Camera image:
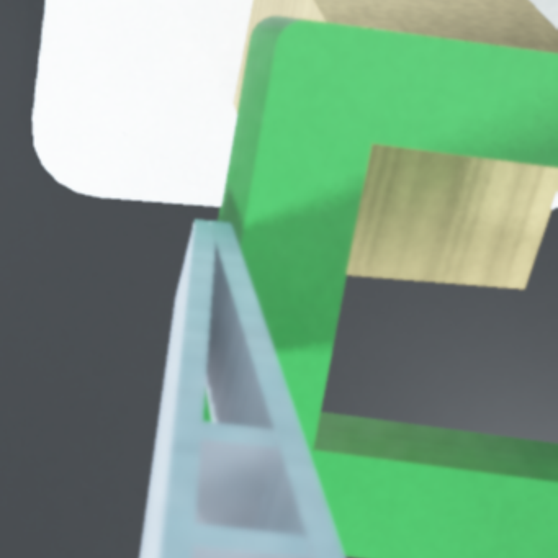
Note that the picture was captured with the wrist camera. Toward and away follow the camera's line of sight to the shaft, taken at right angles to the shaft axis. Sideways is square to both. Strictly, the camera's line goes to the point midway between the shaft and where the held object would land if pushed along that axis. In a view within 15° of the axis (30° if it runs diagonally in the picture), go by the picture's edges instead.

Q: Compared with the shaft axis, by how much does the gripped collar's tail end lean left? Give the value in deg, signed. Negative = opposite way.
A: -11
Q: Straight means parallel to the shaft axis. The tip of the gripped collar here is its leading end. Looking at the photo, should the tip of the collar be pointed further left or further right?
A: It should be pointed further right.
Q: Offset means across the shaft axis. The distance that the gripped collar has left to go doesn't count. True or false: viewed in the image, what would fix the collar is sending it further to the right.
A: True
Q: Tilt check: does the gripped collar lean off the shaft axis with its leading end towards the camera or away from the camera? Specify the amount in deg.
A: 16° away
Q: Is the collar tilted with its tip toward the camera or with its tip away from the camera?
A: It's tilted 16° with its tip away from the camera.
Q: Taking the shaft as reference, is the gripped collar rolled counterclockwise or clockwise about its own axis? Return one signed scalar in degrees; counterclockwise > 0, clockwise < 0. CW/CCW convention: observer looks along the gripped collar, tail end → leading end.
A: -3
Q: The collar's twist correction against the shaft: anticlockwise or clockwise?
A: The twist correction is anticlockwise.
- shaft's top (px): (437, 175)
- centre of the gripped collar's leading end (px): (451, 289)
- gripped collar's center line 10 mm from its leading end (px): (495, 319)
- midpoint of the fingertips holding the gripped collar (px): (470, 293)
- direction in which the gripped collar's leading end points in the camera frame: [0.01, -0.19, 0.98]
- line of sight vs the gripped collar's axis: 23°
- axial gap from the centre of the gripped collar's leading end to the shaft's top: 17.6 mm
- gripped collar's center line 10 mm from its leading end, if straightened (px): (488, 358)
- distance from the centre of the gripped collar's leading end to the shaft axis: 3.8 mm
